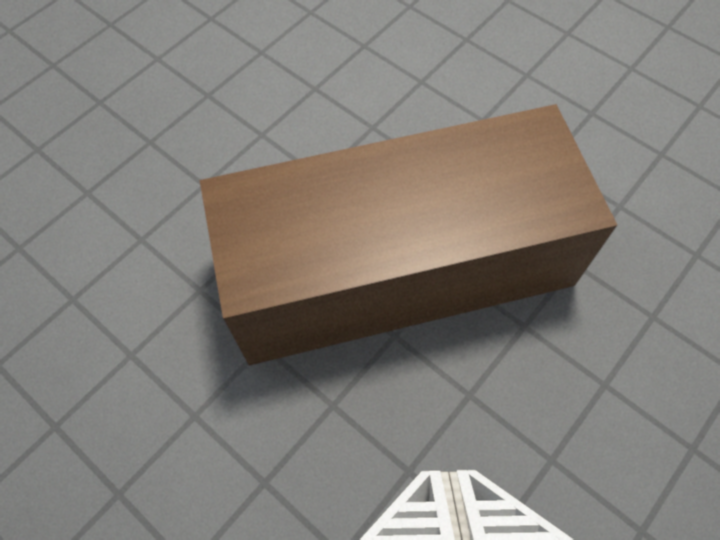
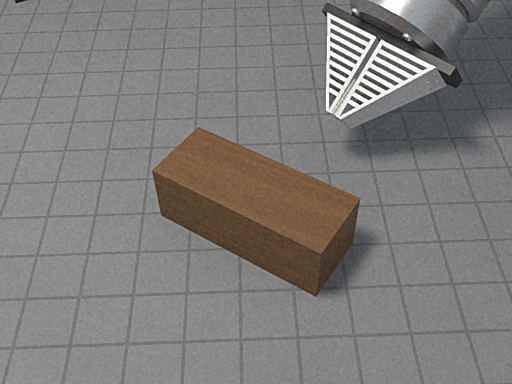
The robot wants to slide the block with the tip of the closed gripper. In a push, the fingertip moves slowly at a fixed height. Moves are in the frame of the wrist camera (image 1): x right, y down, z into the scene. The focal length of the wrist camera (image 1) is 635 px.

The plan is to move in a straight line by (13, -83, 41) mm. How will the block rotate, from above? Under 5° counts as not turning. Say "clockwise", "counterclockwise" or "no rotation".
counterclockwise

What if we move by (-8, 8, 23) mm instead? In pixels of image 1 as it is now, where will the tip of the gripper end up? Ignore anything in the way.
(402, 502)
